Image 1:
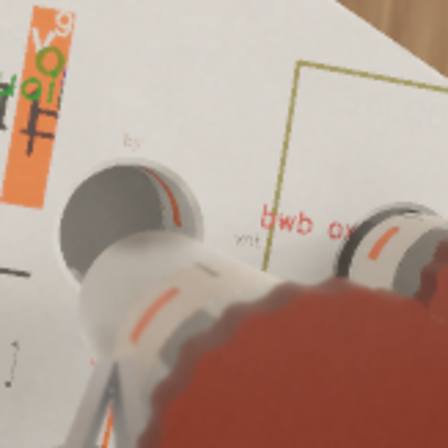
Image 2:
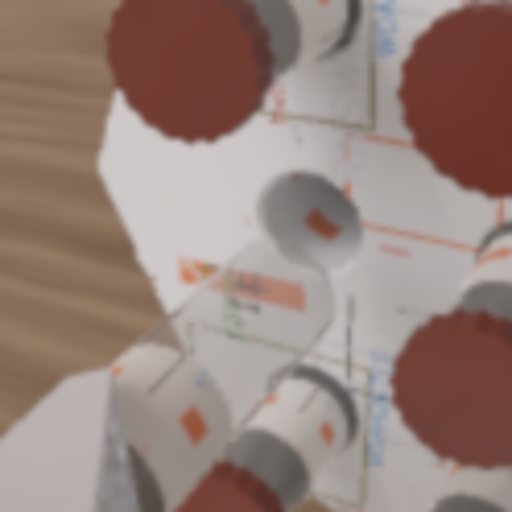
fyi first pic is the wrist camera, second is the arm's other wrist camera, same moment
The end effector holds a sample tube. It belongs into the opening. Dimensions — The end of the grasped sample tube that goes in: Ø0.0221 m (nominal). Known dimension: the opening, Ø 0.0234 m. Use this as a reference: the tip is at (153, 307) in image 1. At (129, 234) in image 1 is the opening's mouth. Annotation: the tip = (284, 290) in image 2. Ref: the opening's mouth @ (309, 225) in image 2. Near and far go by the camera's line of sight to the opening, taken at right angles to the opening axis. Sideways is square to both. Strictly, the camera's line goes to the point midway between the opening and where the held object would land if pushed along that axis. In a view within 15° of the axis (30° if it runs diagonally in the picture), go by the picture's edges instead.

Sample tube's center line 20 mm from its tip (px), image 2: (231, 344)
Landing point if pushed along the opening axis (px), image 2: (343, 228)
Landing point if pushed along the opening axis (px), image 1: (127, 281)
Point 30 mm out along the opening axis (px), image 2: (242, 291)
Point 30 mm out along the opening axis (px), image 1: (159, 254)
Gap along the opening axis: 28 mm
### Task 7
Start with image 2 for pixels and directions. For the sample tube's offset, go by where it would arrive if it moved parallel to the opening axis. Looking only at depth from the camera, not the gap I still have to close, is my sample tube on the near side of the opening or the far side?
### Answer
It's on the near side.
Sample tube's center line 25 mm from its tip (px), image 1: (188, 339)
